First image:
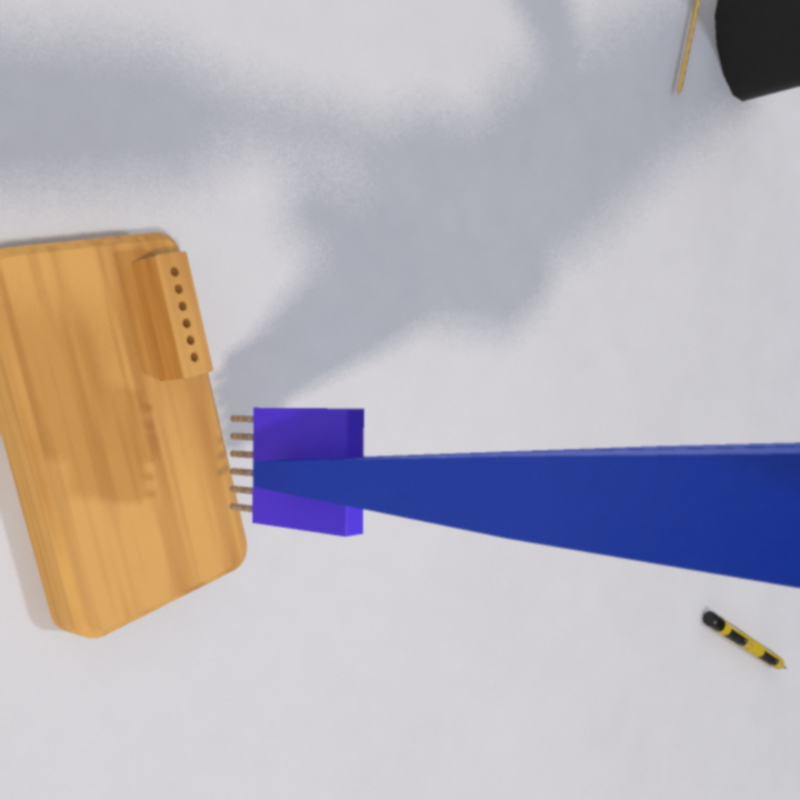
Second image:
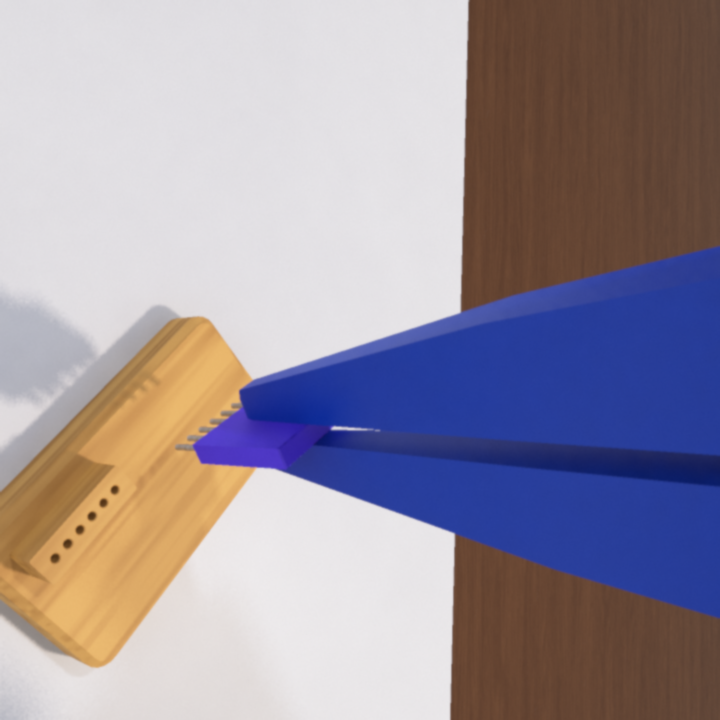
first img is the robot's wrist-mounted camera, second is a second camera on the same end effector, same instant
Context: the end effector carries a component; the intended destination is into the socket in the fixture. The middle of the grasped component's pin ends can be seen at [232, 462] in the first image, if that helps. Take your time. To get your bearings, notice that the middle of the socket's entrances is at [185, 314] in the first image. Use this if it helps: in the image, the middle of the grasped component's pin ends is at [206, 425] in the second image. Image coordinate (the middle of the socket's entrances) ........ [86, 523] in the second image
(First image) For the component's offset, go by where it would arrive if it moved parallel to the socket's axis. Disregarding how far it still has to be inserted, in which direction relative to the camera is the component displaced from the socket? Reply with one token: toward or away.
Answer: away

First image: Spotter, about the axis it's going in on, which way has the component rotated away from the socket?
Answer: Clockwise

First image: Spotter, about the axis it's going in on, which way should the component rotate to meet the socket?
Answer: Counterclockwise

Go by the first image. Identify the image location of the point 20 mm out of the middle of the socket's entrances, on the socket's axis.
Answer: [247, 303]

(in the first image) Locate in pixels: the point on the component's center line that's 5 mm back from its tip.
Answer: [248, 463]

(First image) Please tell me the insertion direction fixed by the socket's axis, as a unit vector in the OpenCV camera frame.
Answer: [-0.75, 0.04, 0.66]

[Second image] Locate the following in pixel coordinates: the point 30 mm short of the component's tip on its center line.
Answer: [303, 427]

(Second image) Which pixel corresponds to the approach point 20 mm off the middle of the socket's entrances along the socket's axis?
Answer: [140, 537]

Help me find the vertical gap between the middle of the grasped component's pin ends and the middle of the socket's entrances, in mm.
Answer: 7.8 mm

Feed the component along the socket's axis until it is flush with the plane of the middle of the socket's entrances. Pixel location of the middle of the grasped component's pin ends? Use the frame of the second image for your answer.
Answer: [185, 424]

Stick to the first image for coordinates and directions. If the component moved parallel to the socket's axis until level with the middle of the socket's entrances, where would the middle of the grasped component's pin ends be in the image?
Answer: [209, 461]

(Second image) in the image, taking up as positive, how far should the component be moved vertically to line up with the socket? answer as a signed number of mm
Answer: -23.7 mm

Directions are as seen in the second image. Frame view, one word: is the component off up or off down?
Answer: up
